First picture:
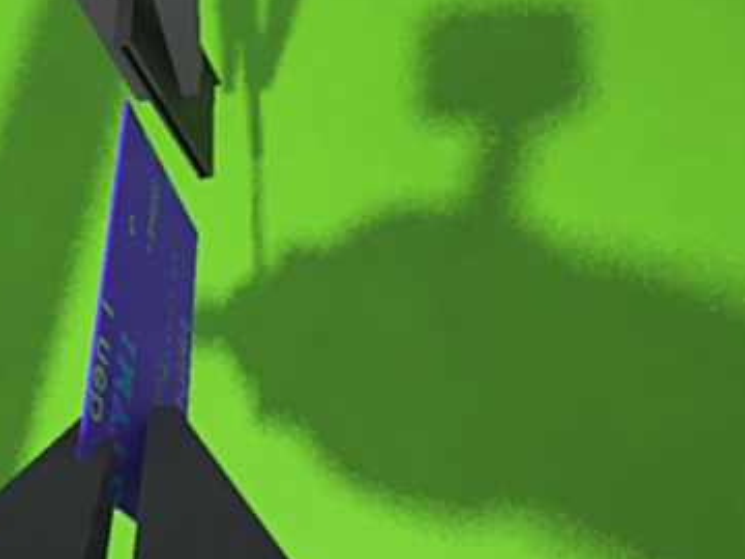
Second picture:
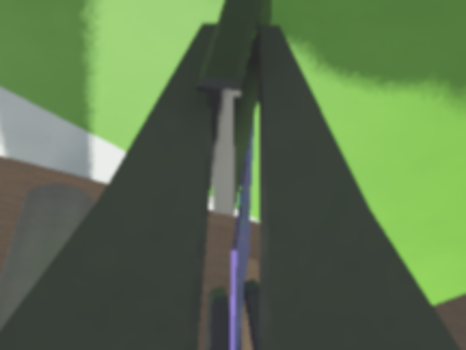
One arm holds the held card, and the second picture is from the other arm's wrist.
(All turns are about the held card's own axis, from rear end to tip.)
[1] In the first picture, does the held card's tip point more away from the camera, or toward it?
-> Away

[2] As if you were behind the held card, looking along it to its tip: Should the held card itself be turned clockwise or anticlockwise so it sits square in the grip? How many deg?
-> Clockwise, 19°
